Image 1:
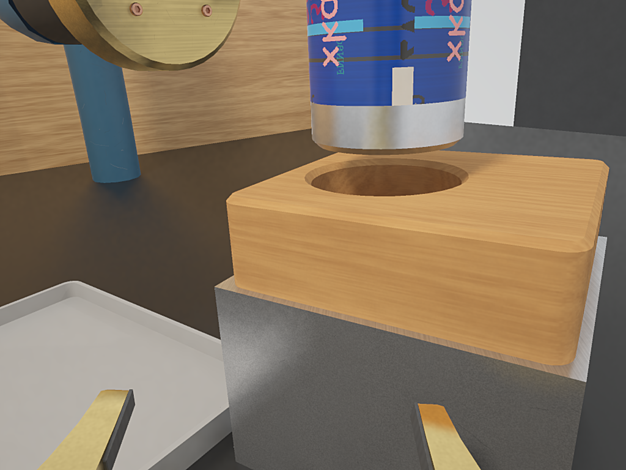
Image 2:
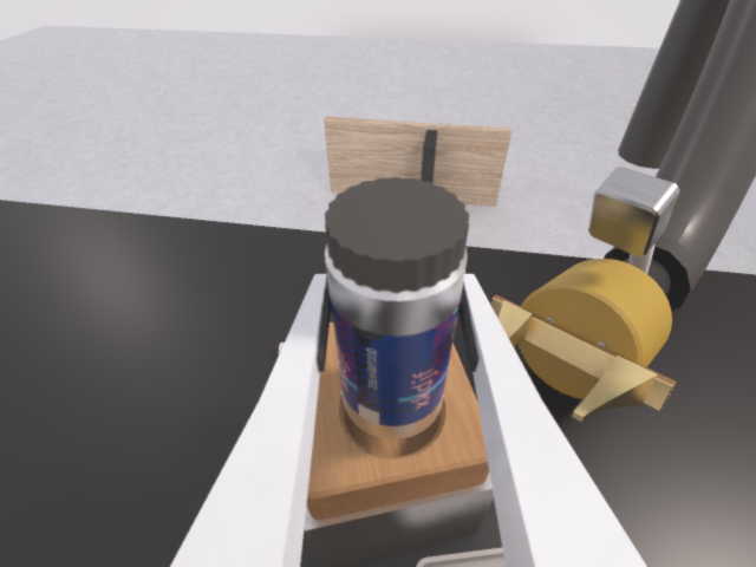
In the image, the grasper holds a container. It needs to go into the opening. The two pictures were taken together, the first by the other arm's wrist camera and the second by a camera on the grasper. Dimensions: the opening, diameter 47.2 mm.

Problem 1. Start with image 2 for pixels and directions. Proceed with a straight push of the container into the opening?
Yes. It's lined up and straight, so slide it straight in.
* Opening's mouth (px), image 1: (384, 174)
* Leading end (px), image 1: (386, 141)
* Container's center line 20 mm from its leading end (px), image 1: (386, 74)
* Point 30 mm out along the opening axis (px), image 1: (385, 75)
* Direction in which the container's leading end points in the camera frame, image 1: [0.04, 0.94, 0.34]
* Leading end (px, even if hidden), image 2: (392, 394)
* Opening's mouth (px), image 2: (392, 406)
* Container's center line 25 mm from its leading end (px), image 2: (393, 362)
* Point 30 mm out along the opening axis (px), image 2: (393, 370)
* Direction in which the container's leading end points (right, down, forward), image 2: [0.01, 0.72, 0.69]
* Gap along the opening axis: 10.4 mm
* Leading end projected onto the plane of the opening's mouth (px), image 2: (392, 405)
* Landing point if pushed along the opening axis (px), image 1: (385, 174)
